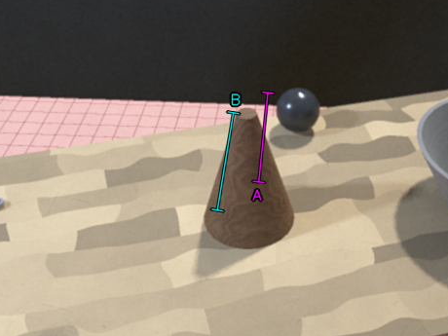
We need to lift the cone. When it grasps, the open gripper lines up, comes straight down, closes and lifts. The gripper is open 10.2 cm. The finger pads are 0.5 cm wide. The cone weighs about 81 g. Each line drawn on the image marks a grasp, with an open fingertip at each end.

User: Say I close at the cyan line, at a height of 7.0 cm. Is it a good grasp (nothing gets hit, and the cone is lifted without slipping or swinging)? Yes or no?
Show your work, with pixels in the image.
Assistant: Open fingertips: [217, 210] and [233, 112]
Way in: clear.
The fingers overlap it by 1.1 cm from their tips.
They only catch its edge, so the first finger pushes it aside.
Answer: No
